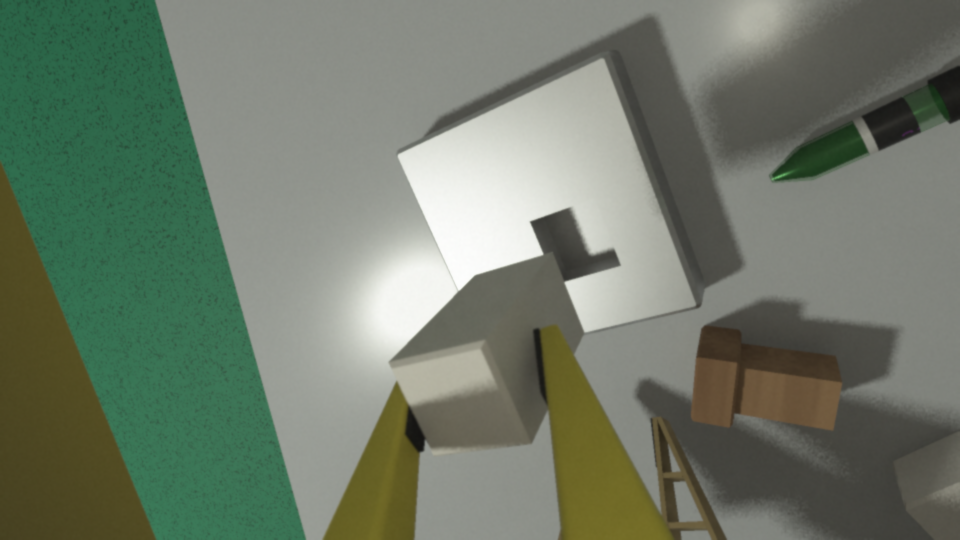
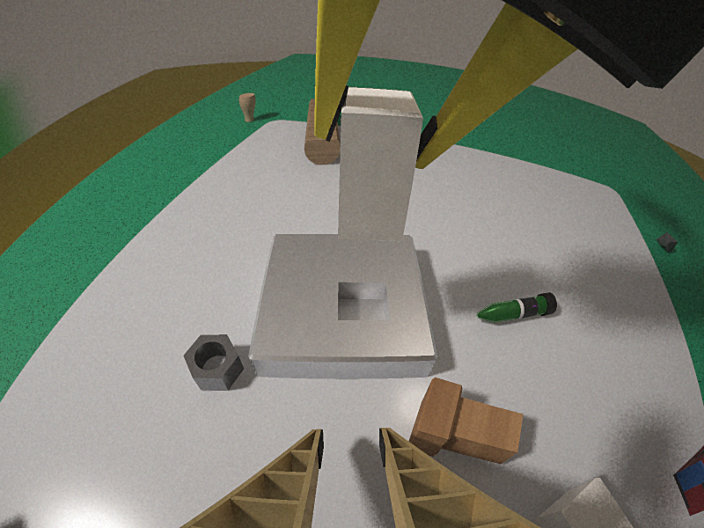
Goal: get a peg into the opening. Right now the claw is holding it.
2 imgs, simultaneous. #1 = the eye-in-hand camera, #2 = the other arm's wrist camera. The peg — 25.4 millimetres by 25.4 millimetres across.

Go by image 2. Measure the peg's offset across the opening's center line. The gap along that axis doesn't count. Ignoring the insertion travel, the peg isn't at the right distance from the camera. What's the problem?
It's too close to the camera.

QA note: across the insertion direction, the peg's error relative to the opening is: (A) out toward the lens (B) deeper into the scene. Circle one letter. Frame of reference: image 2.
A

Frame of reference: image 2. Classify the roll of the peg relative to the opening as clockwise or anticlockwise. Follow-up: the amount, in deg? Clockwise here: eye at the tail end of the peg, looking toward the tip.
2° clockwise
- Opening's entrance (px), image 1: [574, 243]
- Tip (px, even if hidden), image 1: [529, 301]
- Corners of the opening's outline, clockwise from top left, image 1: [529, 221], [594, 198], [621, 265], [555, 284]
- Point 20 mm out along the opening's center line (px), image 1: [559, 261]
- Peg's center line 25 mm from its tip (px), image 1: [501, 341]
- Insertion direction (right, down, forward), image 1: [0.39, -0.35, 0.85]
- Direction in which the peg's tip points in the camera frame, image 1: [0.36, -0.37, 0.85]
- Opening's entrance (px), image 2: [363, 300]
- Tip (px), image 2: [369, 222]
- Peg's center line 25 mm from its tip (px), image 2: [374, 170]
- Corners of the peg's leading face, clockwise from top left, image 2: [342, 205], [393, 207], [398, 241], [340, 238]
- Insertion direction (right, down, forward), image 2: [-0.02, 0.72, 0.70]
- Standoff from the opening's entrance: 51.6 mm
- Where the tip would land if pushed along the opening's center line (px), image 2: [363, 301]
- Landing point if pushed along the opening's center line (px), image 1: [575, 245]

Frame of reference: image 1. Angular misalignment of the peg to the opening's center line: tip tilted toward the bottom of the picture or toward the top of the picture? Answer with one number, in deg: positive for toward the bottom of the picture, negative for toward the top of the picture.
-1

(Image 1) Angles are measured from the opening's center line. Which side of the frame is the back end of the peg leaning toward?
Right
